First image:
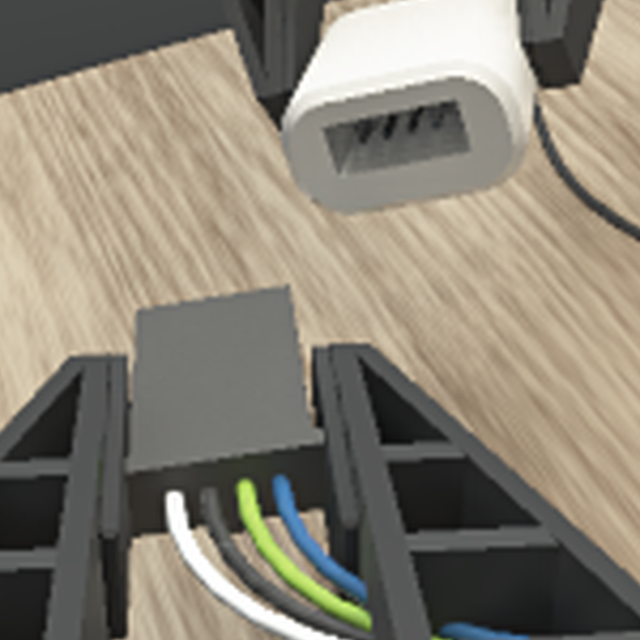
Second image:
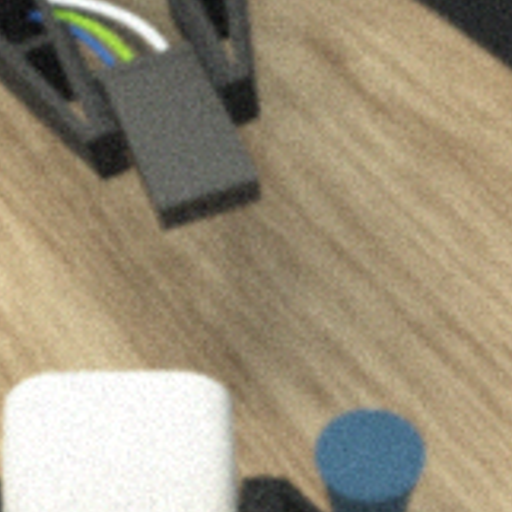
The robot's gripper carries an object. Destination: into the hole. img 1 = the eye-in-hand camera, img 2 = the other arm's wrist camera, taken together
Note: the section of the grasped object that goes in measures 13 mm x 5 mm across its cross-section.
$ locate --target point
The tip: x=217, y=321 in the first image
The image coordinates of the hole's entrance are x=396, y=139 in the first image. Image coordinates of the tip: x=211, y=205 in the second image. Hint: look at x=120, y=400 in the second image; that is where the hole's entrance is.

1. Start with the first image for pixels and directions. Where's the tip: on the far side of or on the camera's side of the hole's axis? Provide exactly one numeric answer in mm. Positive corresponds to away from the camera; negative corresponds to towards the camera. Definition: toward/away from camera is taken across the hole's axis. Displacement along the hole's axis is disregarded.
7.7

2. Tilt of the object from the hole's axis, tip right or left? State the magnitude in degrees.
13° left

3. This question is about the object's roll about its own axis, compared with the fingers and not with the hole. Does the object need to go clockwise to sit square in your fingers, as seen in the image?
Yes

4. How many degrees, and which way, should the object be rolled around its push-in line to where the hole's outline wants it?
9° counterclockwise.

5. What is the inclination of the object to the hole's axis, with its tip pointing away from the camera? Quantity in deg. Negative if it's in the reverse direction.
10

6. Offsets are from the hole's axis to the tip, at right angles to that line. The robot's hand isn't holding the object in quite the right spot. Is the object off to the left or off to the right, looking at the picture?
It's off to the left.
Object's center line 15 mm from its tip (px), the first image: x=222, y=409
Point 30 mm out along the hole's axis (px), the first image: x=343, y=292
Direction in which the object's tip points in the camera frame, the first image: [-0.02, -0.50, 0.87]
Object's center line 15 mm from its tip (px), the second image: x=172, y=124
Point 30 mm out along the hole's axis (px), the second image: x=116, y=196
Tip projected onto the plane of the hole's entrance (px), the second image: x=227, y=404
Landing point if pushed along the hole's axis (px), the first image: x=287, y=170

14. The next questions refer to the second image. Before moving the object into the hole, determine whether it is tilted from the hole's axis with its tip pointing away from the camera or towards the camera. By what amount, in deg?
1° away

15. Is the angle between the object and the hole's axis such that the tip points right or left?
Right

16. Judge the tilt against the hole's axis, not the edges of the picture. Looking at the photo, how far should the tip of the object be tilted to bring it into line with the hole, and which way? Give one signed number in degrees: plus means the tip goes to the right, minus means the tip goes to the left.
-16°
